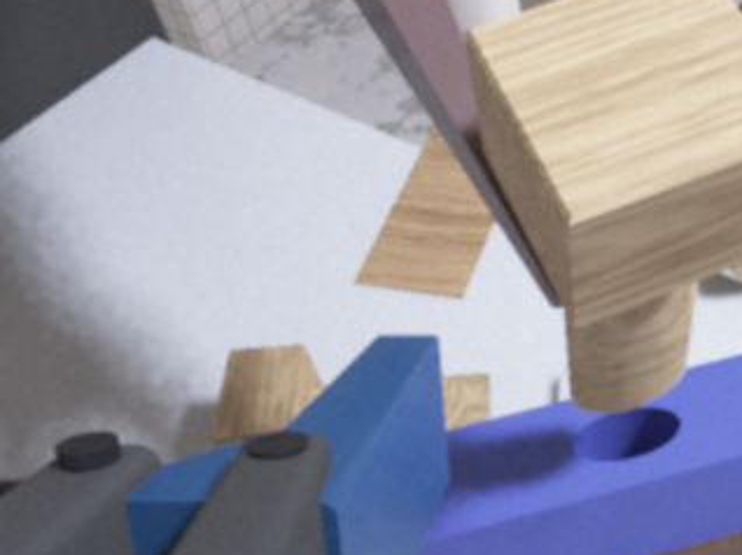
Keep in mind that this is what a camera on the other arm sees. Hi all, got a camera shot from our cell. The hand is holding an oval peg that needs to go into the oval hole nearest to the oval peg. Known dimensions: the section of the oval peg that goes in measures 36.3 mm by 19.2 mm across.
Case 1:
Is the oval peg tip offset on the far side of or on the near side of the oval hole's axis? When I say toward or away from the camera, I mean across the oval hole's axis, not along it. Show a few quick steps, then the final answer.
Bottom at (628, 377), oval hole at (627, 433)
Gap along the axis ≈ 44.8 mm
Pushed straight in, it lands at (635, 461)
Its miss has a component of 28.0 px to the near side
Scale that way ≈ 2.6 px/mm
Offset = 28.0 / 2.6 = 10.8 mm
So: Near side
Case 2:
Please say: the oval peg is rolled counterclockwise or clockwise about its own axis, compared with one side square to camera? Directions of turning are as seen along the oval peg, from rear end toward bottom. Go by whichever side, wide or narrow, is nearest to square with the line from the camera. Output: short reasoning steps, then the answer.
Across its bottom, its midline runs from (572, 400) to (684, 354)
Square to the camera, that would run from (567, 375) to (690, 379)
So it's rolled about 27° counterclockwise
So: Counterclockwise
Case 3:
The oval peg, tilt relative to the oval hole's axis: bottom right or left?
Left
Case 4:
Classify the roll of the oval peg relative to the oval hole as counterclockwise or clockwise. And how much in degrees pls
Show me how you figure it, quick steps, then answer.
Across its bottom, its midline runs from (572, 400) to (684, 354)
Matched to the oval hole, that would run from (569, 392) to (687, 362)
So it's rolled about 9° counterclockwise
So: Counterclockwise, 9°
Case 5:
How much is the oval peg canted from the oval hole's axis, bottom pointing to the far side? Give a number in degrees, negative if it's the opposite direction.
10
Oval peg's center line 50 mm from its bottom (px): (632, 283)
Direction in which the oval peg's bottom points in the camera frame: [0.01, 0.49, 0.87]
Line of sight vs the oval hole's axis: 34°
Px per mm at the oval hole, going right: 3.1
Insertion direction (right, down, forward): [0.07, 0.63, 0.78]
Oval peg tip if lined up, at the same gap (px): (619, 348)
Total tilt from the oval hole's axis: 10°
